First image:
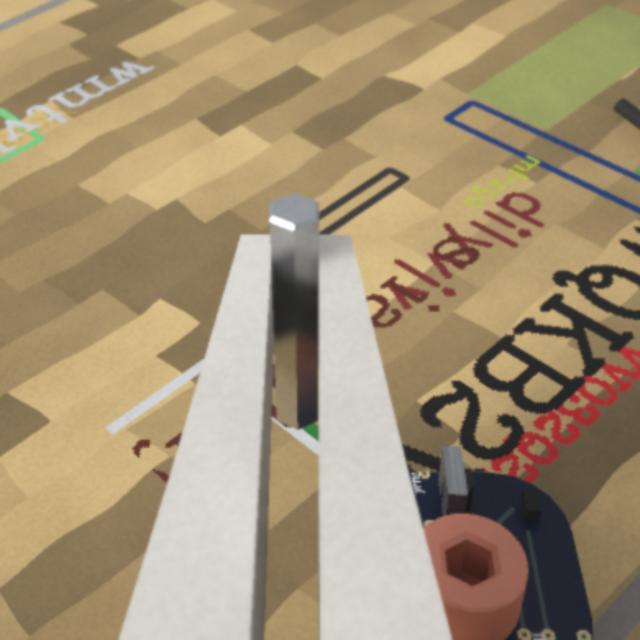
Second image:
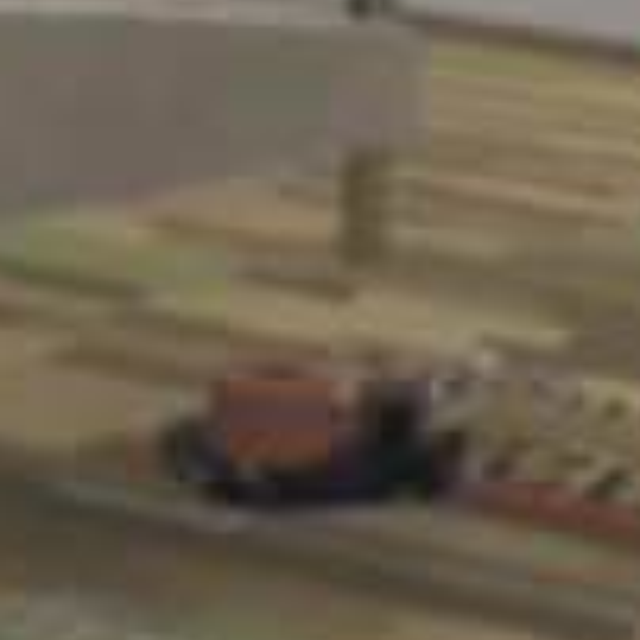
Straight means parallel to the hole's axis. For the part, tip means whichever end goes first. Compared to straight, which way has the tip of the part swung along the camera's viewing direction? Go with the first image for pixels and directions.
Away from the camera

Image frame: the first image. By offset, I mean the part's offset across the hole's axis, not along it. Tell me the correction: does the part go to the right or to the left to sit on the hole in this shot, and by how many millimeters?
To the right, 25.9 millimeters

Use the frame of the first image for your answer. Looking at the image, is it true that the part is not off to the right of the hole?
Yes

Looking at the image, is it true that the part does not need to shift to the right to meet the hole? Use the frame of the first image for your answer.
No

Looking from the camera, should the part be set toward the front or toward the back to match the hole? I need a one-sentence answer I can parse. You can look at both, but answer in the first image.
It should be set toward the front.
